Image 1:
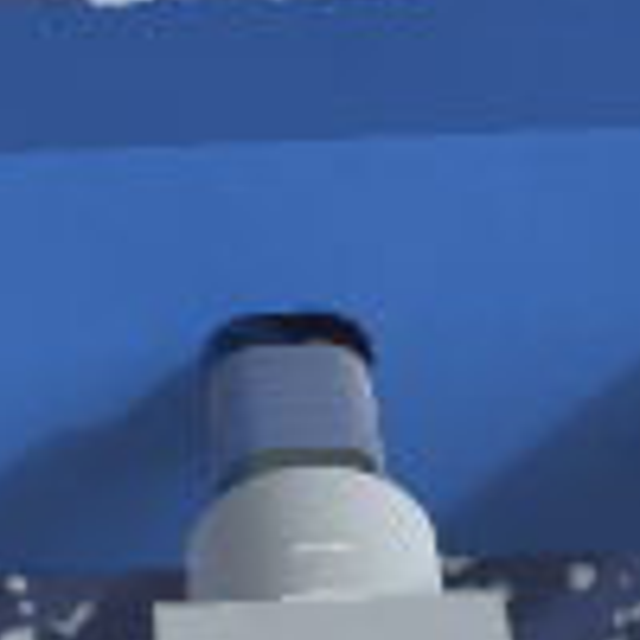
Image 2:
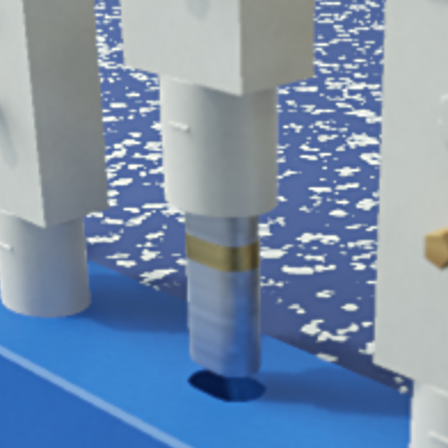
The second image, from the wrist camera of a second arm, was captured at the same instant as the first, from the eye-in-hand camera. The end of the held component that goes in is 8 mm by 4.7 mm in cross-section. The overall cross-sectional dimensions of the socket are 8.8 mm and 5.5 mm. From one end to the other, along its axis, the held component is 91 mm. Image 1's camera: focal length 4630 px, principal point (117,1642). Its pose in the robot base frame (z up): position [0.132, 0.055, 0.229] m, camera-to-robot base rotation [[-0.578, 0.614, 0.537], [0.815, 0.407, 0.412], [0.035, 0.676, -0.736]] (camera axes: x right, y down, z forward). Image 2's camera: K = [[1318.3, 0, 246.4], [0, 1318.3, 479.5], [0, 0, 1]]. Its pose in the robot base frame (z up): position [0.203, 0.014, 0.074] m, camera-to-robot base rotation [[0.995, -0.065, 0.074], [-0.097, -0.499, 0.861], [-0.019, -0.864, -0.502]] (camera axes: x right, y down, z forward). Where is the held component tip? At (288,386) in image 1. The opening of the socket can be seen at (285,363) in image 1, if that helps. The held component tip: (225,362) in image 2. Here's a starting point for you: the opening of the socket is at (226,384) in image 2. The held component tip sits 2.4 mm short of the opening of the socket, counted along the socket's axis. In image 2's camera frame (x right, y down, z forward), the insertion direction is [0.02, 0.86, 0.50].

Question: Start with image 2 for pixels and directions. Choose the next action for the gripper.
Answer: It's lined up and straight, so slide it straight in.
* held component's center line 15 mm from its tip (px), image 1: (308,539)
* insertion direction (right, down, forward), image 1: [-0.03, -0.68, 0.74]
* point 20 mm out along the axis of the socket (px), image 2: (220,185)
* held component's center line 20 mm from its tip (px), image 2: (219,159)
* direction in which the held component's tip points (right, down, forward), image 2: [0.02, 0.86, 0.50]
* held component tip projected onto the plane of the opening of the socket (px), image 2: (226,384)
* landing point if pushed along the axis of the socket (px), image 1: (285,363)
